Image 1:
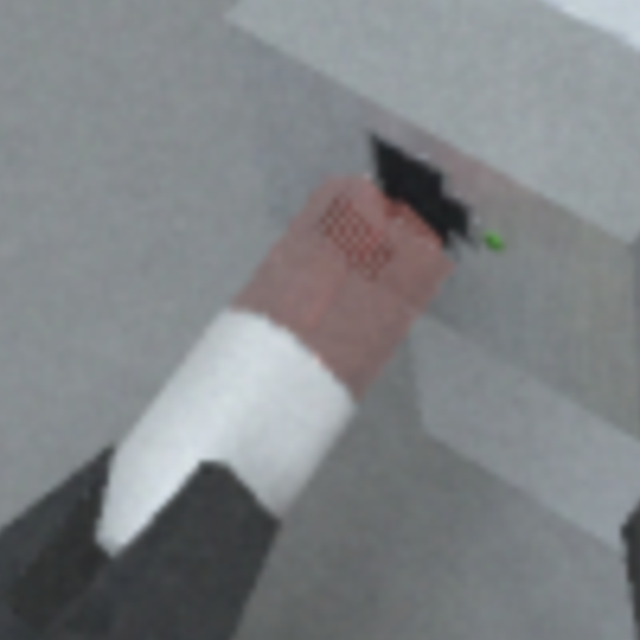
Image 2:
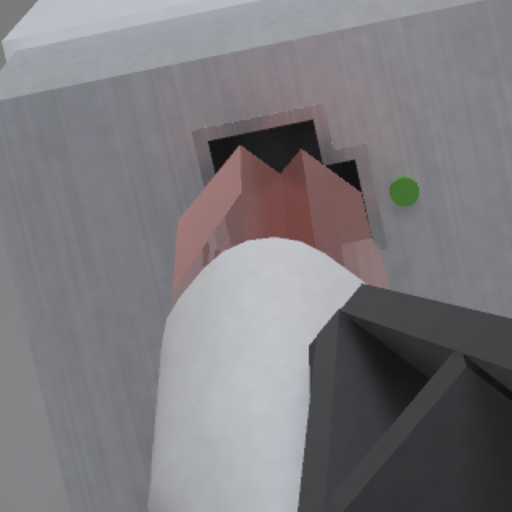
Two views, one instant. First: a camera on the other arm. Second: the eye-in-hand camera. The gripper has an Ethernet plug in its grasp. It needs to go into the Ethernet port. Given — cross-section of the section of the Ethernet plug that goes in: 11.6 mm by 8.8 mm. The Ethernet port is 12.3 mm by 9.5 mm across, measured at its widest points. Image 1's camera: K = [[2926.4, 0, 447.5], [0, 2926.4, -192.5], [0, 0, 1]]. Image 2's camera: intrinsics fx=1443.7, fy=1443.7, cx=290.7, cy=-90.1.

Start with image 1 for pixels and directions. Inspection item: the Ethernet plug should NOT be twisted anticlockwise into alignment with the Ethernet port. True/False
True
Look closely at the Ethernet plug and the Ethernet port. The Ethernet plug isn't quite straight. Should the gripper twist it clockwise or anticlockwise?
clockwise
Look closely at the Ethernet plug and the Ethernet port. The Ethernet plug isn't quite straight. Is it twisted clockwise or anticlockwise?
anticlockwise
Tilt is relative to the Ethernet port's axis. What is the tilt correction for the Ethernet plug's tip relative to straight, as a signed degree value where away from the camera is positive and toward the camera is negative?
+4°
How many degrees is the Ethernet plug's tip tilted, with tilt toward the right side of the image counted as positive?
-3°
